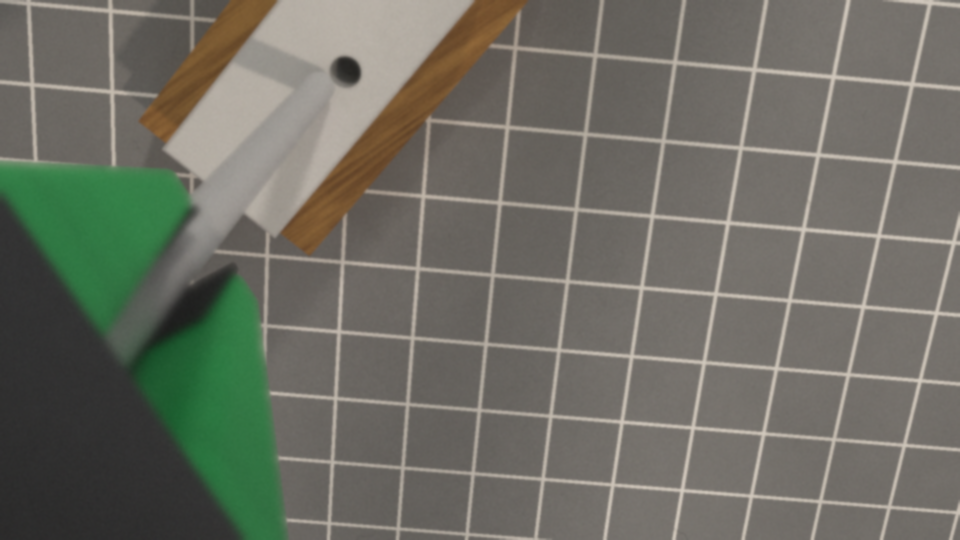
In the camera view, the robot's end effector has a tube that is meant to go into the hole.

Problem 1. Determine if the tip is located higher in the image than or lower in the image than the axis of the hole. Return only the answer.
Lower
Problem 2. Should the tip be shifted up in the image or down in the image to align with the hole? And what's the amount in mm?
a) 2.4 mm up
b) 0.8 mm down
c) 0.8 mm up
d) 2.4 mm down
a
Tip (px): [319, 87]
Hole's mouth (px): [345, 72]
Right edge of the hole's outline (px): [361, 72]
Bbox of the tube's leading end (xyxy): [303, 71, 334, 102]
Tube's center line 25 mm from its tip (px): [298, 111]
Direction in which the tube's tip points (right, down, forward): [0.00, -0.33, 0.95]
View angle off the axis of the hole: 11°
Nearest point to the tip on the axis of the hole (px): [342, 75]
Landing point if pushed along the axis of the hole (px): [321, 84]
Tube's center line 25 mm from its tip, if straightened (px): [298, 111]
